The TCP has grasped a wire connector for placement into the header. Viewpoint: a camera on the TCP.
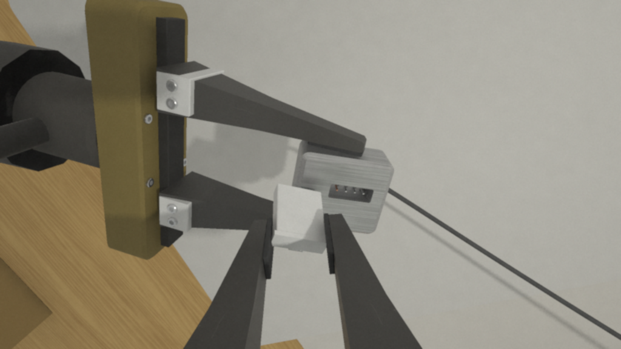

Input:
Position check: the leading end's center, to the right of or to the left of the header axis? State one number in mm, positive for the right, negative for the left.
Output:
-23
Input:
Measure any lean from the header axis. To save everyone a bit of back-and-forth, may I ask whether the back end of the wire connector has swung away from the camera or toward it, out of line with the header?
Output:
Away
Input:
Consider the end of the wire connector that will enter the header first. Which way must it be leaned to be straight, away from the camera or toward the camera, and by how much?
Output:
Away from the camera, 17°
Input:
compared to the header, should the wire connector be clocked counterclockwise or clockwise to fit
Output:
counterclockwise
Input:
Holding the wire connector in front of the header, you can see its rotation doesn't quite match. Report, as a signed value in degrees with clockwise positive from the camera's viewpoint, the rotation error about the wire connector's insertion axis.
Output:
+8 degrees
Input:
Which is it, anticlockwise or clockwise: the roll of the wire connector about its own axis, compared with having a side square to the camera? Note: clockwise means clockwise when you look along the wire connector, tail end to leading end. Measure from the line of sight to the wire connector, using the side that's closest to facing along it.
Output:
clockwise
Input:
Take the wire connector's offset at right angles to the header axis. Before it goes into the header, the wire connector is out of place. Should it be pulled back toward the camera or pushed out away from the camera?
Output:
Pushed out
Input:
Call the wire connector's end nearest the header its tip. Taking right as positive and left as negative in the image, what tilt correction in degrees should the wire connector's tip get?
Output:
-3°
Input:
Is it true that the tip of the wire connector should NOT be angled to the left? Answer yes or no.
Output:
no
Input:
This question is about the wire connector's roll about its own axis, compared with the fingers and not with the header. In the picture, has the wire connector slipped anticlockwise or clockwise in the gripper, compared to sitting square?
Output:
clockwise
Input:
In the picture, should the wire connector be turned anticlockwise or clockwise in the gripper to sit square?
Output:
anticlockwise
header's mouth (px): (350, 193)
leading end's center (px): (297, 192)
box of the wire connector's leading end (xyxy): [273, 182, 321, 201]
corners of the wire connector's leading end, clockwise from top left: (277, 182), (321, 191), (316, 201), (273, 193)
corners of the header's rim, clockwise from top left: (330, 183), (374, 189), (370, 203), (327, 197)
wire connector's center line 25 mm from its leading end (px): (299, 239)
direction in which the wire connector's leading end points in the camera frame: [-0.05, -0.68, 0.73]
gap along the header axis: 5 mm
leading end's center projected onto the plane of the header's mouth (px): (297, 186)
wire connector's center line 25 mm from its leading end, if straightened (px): (299, 225)
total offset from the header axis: 25 mm
